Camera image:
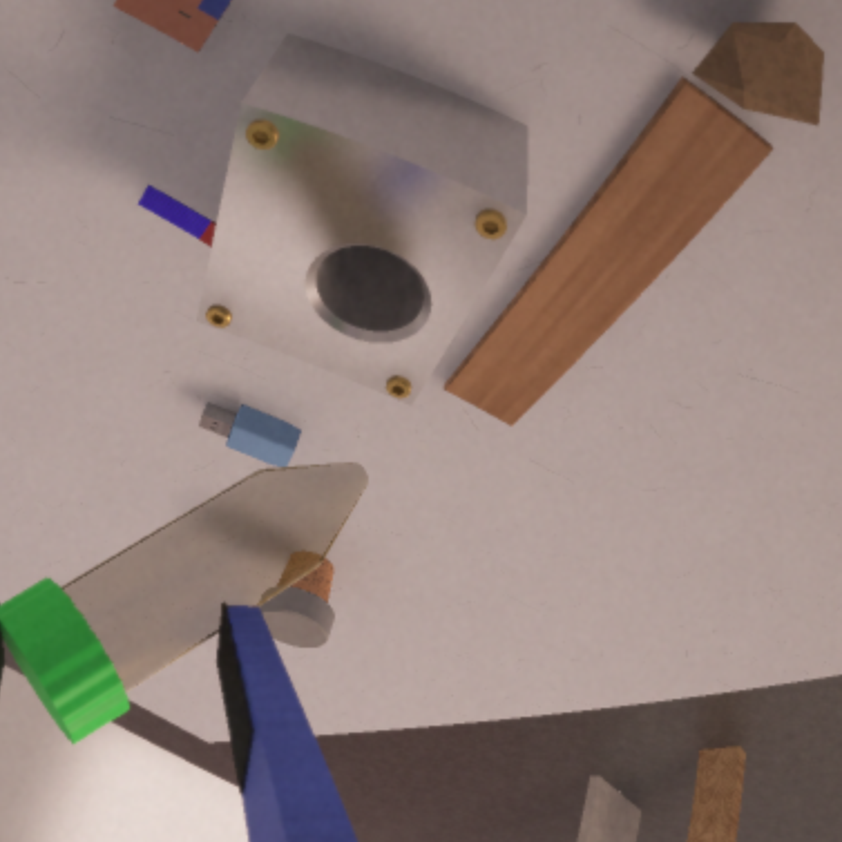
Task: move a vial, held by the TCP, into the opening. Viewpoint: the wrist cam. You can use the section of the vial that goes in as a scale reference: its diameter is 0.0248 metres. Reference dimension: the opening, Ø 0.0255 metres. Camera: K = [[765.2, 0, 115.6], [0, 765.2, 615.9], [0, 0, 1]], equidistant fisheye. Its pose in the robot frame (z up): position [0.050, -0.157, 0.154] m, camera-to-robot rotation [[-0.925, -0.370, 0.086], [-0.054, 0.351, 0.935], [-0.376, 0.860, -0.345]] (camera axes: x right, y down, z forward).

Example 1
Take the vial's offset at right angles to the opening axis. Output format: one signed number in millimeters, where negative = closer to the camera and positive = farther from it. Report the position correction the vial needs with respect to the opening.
-26.0
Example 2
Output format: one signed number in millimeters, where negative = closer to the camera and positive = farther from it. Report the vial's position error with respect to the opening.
26.0
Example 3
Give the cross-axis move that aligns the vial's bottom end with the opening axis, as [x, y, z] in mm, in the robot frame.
[12.7, -24.4, 0.0]
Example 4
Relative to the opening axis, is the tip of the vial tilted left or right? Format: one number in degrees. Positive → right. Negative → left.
34
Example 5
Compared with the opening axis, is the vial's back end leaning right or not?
No
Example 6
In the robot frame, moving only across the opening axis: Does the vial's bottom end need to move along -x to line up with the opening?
No
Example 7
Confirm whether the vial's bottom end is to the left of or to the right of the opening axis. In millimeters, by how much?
Right, 9.0 mm
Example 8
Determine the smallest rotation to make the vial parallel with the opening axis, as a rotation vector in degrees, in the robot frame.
[2, -34, 0]
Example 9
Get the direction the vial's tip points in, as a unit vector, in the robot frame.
[-0.56, -0.04, -0.83]
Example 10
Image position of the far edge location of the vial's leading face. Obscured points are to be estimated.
(356, 481)
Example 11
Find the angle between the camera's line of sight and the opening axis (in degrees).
41°
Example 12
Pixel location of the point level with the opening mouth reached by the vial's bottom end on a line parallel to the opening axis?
(384, 380)
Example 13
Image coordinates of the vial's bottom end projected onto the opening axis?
(340, 389)
